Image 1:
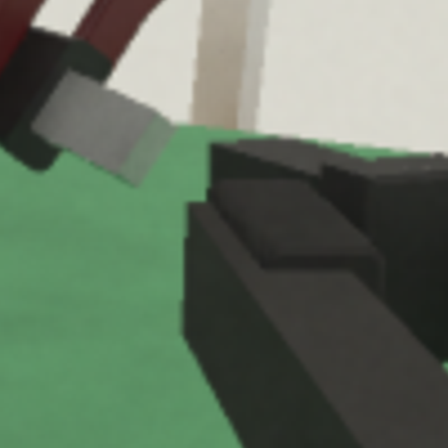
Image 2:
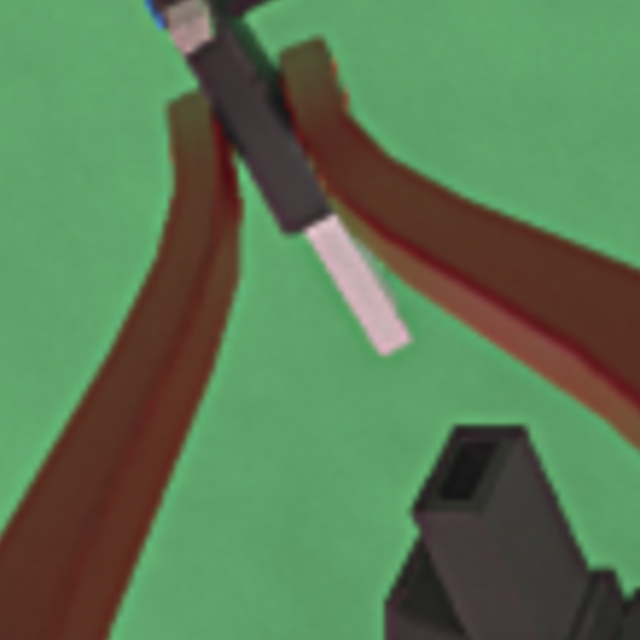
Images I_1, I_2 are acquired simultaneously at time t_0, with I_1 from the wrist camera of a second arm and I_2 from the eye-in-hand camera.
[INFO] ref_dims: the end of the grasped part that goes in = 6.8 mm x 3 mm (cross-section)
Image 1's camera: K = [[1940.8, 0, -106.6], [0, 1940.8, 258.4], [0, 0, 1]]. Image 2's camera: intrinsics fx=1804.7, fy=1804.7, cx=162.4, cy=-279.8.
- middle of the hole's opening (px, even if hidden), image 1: (246,207)
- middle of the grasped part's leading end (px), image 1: (147,150)
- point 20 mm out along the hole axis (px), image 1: (128,165)
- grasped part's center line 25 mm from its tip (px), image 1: (17,85)
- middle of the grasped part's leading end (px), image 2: (390,328)
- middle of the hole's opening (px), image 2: (467,467)
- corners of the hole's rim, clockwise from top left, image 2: (464,437), (501,438), (471,498), (433,497)
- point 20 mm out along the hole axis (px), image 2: (383,285)
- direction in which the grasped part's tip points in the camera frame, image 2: [0.49, 0.84, 0.23]
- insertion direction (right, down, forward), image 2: [0.41, 0.89, 0.18]
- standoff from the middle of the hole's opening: 17 mm
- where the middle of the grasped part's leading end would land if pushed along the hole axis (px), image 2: (462,482)
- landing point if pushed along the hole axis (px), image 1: (249,184)
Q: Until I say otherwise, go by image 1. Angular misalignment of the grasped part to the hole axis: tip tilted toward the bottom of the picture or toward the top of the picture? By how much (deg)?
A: down, 5 degrees
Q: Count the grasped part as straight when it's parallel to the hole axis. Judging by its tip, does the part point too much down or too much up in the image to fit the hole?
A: down
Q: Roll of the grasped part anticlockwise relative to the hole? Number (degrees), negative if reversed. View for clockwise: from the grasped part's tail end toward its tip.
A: 35
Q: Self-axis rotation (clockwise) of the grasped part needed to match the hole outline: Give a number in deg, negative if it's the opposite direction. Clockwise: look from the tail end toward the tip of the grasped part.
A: 35
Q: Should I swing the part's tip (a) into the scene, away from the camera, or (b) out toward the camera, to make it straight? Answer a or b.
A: b
